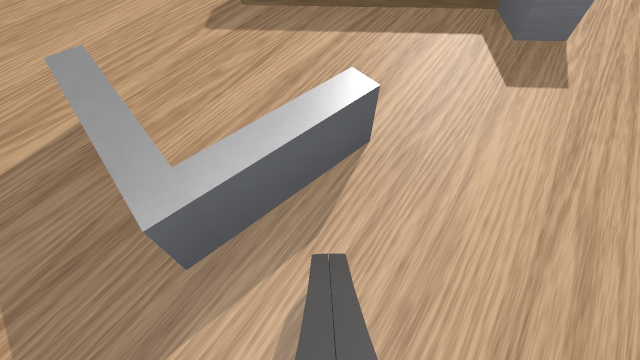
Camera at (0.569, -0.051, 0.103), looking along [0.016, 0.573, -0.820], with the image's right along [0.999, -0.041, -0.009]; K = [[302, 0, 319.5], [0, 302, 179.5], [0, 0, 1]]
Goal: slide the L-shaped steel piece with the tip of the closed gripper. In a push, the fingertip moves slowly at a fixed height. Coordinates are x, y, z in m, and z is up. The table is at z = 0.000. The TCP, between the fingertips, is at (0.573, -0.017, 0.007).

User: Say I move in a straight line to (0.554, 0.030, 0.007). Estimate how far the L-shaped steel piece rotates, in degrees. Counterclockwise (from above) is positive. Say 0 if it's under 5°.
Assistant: 13

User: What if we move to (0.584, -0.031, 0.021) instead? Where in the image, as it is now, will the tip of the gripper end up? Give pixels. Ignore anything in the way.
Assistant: (377, 294)

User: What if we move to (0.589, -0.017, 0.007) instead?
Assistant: (377, 259)

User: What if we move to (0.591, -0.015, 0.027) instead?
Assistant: (395, 226)
